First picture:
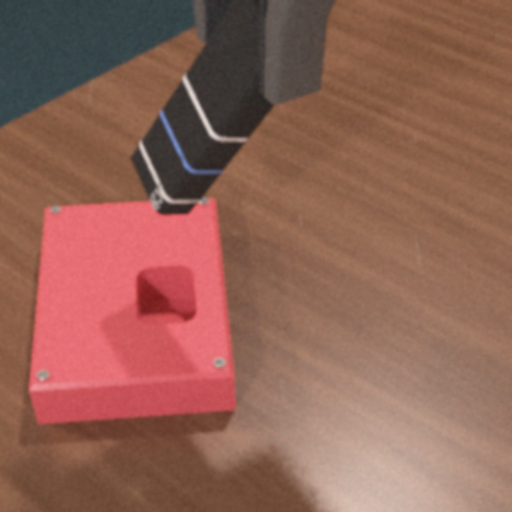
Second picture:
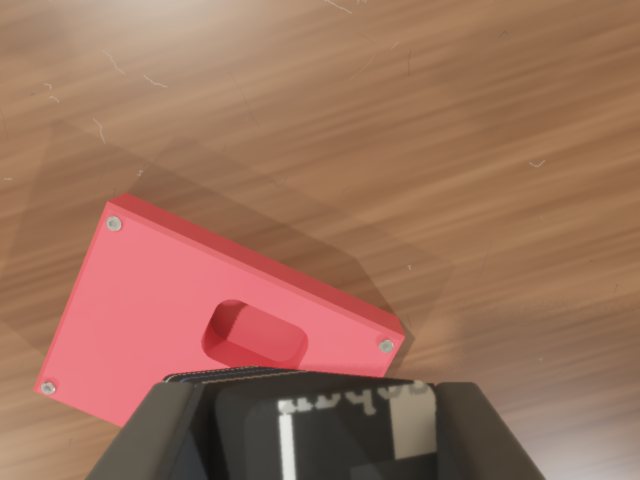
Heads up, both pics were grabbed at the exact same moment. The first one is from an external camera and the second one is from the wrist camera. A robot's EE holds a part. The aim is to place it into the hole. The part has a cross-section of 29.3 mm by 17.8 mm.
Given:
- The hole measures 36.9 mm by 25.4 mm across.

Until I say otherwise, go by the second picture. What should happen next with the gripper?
Tilt the part's back end 15° to the left and 30° away from the viewer, pivoting on its leading end. Roll it 26° clockwise, as seen from its back end. Shift the part 6.9 mm to the right and 2.9 mm away from the viewer. Then guide it straight in.
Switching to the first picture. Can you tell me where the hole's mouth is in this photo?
[165, 294]
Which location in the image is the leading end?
[160, 185]
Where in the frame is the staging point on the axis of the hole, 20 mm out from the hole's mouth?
[162, 257]
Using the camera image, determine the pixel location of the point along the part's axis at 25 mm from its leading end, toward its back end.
[190, 143]
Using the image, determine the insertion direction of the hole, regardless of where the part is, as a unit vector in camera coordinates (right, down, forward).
[0.00, 0.66, 0.76]
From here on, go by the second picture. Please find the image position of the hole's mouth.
[254, 343]
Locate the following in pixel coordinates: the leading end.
[214, 402]
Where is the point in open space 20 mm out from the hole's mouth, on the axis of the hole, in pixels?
[248, 368]
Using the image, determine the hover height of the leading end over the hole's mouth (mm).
50.3
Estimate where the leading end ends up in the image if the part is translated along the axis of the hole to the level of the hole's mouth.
[238, 330]
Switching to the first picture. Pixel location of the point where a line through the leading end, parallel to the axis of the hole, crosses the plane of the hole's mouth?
[169, 282]
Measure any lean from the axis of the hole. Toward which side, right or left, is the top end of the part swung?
right
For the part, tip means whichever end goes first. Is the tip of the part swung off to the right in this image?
No.
